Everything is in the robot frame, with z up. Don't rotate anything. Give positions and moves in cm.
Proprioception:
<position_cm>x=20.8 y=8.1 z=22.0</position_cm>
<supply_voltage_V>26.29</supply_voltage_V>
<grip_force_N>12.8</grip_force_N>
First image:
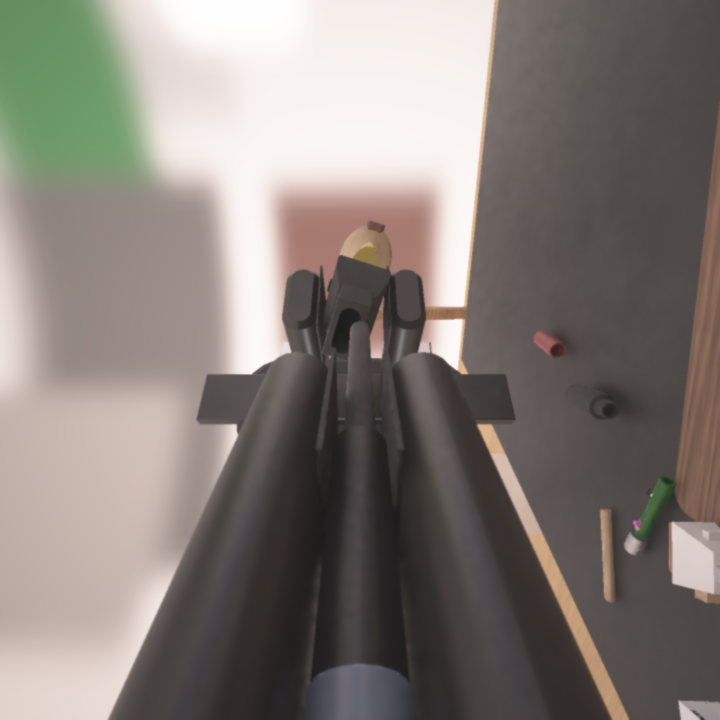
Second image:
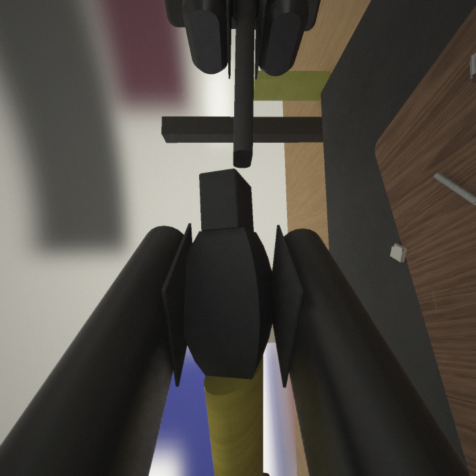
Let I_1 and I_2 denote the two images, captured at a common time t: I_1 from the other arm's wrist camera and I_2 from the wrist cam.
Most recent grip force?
12.8 N
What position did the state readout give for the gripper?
x=20.8 y=8.1 z=22.0
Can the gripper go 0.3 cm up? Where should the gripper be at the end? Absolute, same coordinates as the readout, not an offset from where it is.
x=20.8 y=8.1 z=22.3
